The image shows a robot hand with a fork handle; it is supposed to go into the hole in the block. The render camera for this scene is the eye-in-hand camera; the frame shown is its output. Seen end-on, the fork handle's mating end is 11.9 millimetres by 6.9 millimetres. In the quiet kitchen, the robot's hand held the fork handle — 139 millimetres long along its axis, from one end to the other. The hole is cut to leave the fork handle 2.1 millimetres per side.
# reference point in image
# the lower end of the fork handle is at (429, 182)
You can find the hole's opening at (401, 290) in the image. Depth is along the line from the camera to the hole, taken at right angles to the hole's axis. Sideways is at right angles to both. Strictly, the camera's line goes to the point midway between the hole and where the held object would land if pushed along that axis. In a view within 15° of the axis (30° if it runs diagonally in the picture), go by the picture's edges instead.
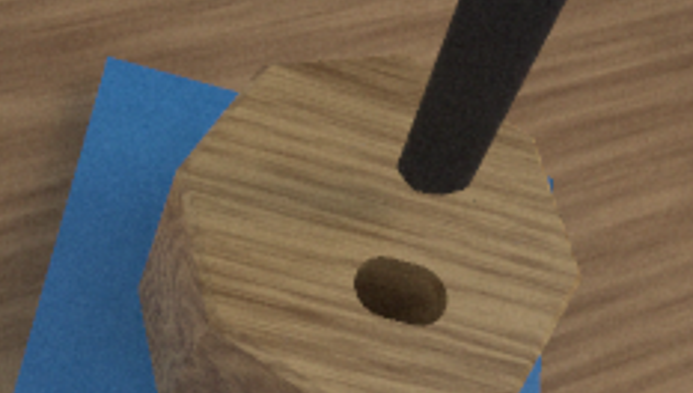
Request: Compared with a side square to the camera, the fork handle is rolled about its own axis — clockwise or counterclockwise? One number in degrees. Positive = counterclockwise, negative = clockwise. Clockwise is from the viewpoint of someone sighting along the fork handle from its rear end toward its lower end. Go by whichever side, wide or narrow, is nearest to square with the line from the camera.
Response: 13
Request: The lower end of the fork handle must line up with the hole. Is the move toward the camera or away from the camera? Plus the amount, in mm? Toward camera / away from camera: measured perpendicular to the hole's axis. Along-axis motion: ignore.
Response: 13.2 mm toward
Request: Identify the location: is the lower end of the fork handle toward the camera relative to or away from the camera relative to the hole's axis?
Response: away
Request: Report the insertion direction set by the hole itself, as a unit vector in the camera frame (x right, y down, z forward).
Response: [-0.16, 0.35, 0.92]
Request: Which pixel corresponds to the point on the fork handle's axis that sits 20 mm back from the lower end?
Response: (460, 112)
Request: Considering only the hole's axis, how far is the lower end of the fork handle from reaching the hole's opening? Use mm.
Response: 9.2 mm
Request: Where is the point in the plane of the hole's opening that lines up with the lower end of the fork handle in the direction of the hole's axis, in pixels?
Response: (407, 208)
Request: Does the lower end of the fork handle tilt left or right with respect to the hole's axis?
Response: right
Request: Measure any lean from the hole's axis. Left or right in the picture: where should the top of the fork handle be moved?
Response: Right
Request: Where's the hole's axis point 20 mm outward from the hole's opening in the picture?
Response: (452, 238)
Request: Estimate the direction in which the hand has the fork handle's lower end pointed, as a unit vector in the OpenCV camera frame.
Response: [0.01, 0.36, 0.93]
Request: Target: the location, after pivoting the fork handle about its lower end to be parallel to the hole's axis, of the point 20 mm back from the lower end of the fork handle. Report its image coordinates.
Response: (485, 114)
